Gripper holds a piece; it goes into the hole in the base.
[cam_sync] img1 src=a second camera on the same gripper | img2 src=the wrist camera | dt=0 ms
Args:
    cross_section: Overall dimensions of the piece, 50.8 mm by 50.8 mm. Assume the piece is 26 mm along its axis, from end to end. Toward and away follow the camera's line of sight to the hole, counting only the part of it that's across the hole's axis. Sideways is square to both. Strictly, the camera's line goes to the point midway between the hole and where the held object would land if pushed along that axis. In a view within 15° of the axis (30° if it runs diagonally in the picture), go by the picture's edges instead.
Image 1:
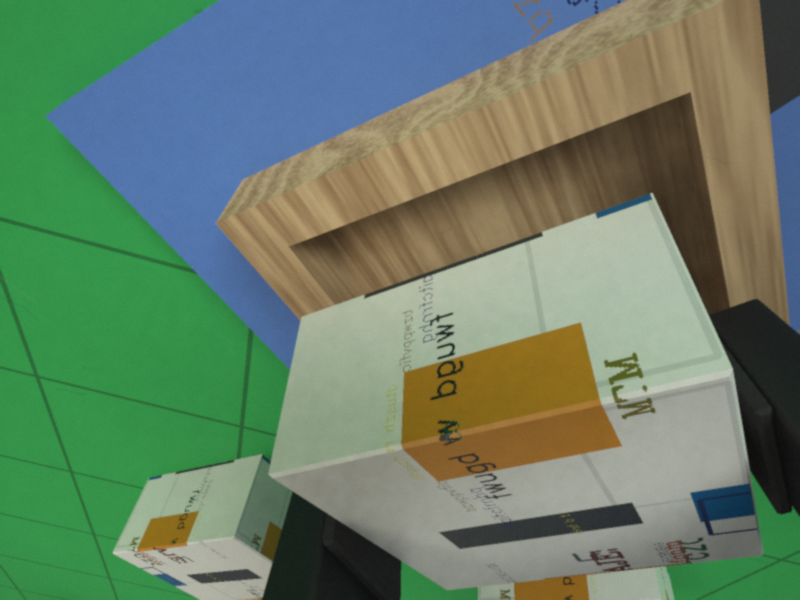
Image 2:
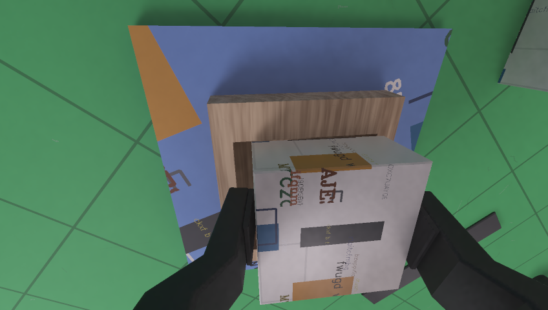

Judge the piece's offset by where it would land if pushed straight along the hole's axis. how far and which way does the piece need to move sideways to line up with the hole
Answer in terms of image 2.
5 mm left
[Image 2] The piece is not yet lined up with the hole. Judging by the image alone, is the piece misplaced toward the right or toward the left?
Toward the right
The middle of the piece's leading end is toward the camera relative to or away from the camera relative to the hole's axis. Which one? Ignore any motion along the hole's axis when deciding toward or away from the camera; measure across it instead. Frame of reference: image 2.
toward
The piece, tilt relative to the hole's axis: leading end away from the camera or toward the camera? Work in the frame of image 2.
away
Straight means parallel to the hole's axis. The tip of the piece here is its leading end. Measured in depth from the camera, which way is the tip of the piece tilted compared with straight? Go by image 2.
Away from the camera
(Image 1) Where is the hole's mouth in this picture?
(529, 321)
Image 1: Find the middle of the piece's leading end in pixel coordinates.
(517, 361)
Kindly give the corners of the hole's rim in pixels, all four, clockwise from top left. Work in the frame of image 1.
(288, 246), (690, 91), (745, 388), (444, 441)
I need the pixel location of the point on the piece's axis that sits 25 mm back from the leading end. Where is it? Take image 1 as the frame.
(538, 513)
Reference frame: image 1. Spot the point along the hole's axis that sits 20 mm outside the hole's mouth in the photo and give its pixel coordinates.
(536, 424)
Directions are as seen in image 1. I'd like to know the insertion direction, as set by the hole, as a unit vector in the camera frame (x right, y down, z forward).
[0.12, -0.69, 0.72]
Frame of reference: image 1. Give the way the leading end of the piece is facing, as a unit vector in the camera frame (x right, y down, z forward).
[0.04, -0.74, 0.68]
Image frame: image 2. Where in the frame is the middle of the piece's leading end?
(315, 196)
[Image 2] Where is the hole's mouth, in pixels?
(303, 197)
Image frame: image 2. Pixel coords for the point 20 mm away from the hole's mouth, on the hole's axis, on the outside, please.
(318, 231)
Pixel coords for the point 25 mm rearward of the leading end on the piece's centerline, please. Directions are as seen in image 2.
(337, 238)
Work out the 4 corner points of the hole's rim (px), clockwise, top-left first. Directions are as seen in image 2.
(232, 142), (377, 133), (354, 237), (242, 251)
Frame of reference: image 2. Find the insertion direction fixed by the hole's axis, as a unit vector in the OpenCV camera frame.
[-0.15, -0.45, 0.88]
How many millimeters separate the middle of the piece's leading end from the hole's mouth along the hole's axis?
5 mm
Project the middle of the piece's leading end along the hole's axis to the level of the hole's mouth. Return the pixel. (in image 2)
(312, 189)
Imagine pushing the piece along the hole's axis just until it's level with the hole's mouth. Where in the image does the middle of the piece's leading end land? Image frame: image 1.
(517, 341)
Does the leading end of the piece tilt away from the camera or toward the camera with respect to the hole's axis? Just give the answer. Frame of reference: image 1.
toward
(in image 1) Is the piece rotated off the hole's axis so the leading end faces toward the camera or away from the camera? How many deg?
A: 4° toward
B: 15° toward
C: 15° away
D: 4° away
A
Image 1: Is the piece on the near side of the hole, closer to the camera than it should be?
No
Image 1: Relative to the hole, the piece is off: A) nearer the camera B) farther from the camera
B
